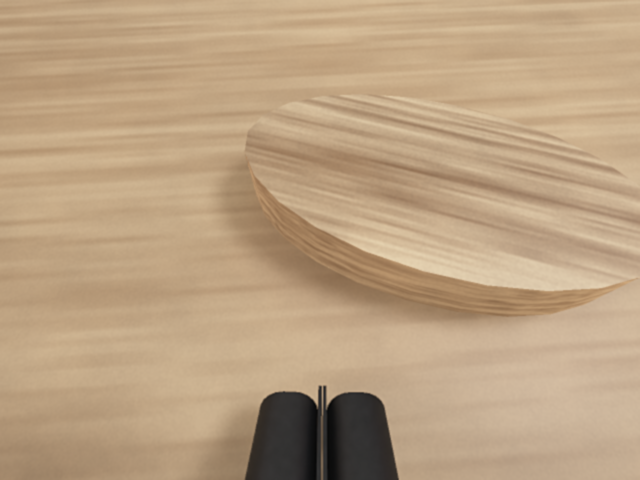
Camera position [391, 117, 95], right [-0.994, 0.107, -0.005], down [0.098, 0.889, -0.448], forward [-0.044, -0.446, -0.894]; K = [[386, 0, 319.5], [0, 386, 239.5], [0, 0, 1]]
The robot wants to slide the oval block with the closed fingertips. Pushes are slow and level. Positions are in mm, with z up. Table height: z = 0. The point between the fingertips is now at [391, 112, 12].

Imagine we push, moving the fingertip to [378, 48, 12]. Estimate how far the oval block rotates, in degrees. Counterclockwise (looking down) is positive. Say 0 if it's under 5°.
-38

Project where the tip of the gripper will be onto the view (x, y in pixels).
[340, 146]

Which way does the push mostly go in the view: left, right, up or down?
up
